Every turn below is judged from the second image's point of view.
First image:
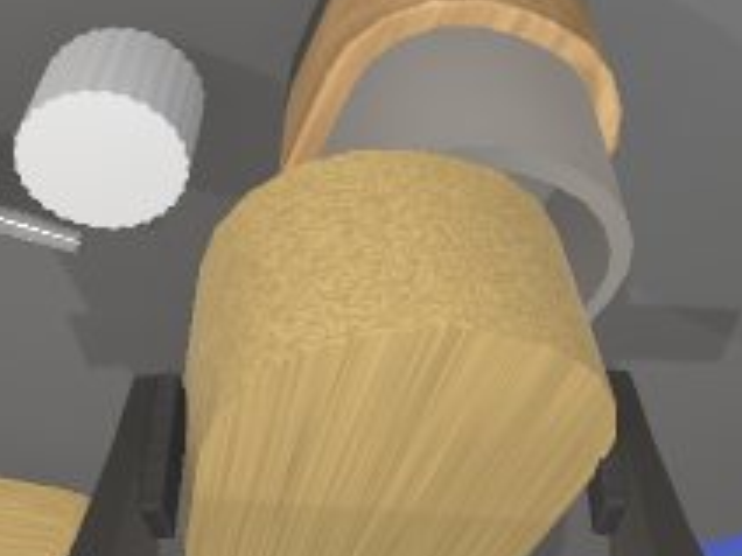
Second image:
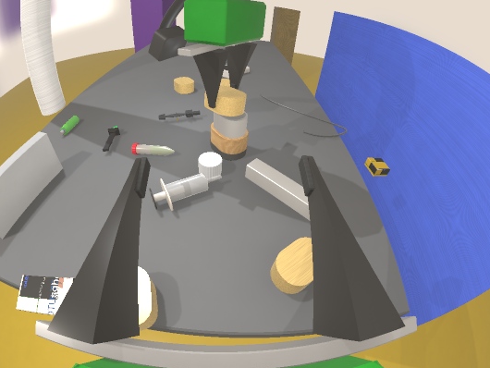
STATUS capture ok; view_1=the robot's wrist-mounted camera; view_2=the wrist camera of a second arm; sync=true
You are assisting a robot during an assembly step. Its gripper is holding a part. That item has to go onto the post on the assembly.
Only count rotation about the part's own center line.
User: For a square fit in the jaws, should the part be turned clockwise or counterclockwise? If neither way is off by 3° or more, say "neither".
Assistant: Counterclockwise
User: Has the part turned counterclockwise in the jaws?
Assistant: No
